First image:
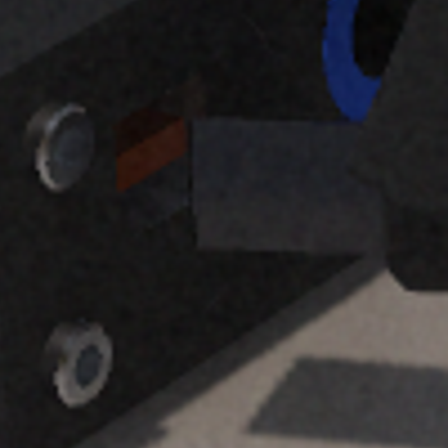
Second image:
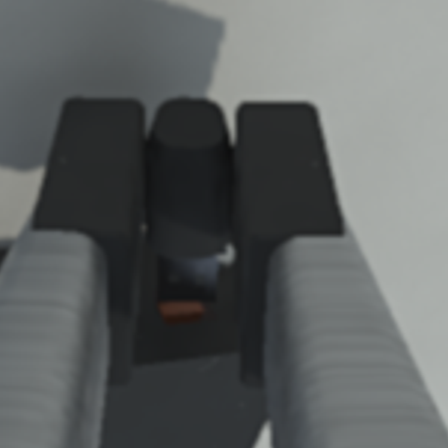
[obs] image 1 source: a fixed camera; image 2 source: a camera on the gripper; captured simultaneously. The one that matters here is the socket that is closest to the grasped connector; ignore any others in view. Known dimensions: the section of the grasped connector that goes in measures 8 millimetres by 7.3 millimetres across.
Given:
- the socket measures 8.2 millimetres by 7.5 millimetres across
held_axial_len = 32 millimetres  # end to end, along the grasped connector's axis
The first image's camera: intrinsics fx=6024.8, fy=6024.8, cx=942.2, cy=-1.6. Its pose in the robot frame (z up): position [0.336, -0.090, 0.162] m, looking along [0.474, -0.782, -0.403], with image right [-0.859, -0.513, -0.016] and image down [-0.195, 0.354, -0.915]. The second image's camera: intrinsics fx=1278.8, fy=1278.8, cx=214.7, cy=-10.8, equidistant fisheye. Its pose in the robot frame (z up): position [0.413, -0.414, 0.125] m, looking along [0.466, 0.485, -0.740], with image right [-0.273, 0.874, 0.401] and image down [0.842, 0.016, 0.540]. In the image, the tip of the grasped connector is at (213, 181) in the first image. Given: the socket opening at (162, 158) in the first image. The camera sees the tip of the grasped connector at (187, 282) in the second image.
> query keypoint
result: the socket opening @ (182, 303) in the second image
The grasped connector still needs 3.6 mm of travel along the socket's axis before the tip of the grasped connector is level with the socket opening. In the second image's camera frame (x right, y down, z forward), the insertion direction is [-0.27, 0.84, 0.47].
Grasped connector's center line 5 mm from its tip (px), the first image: (296, 184)
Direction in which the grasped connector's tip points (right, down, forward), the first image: [-0.97, -0.02, 0.25]
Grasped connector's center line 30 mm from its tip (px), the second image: (189, 134)
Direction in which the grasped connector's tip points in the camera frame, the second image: [-0.03, 0.77, 0.63]
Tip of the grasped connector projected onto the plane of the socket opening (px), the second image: (180, 300)
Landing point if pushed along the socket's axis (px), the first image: (162, 168)
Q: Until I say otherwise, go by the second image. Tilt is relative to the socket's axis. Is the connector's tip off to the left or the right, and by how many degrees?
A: The right, 11.5°
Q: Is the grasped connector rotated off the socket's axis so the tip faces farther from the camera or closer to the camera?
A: Farther
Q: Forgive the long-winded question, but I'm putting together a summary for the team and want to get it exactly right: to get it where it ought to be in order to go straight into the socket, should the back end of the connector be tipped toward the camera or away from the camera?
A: Away
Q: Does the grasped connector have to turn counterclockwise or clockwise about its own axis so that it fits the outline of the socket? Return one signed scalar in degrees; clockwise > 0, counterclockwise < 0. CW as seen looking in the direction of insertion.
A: -22.9
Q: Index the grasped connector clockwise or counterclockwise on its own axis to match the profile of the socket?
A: Counterclockwise
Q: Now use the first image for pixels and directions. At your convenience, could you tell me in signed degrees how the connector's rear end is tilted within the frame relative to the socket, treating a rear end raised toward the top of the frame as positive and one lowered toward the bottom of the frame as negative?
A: +11.9°
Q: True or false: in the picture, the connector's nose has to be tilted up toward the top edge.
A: True
